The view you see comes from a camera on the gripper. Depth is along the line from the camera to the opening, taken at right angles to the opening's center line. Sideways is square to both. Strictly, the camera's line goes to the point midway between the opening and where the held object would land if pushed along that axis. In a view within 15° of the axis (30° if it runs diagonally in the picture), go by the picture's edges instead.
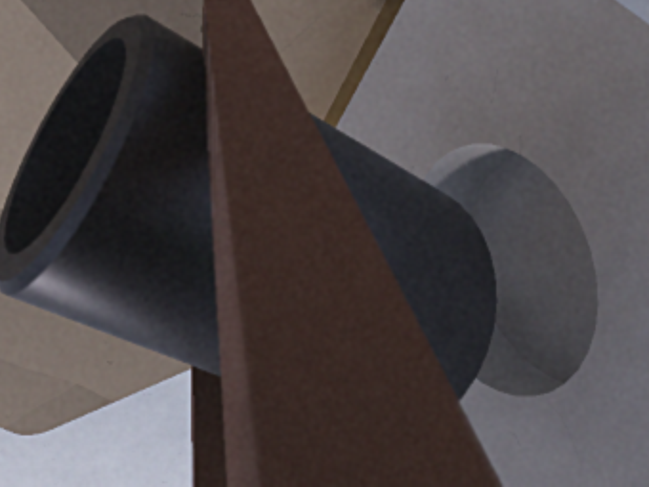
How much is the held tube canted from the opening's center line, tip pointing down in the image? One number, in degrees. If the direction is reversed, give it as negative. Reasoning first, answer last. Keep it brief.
Tip at [385, 296]
50 mm back along its center line: [79, 146]
If it were straight, that would be at [22, 306]
The difference has a component of 151.9 px up in the image
At about 8.99 px/mm, that's 151.9 / 8.99 = 16.9 mm
Its rear end leans asin(16.9 / 50) = 20° that way, so its tip points down in the image
=> 20

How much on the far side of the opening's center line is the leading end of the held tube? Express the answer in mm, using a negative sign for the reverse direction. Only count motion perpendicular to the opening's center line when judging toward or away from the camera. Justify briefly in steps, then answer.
Tip at [385, 296], opening at [486, 261]
Gap along the axis ≈ 16.1 mm
Pushed straight in, it lands at [477, 294]
Its miss has a component of 14.4 px away from the camera
Scale that way ≈ 5.02 px/mm
Offset = 14.4 / 5.02 = 2.9 mm
=> 2.9

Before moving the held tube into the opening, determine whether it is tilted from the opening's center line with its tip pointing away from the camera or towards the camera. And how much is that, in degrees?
13 degrees away

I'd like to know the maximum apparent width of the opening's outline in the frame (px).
260

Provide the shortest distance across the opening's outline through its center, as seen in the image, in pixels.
176

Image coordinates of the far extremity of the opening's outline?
[411, 265]

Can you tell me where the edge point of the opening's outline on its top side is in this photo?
[463, 146]

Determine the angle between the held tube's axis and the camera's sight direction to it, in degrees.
45

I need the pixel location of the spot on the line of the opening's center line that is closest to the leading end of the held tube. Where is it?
[393, 262]
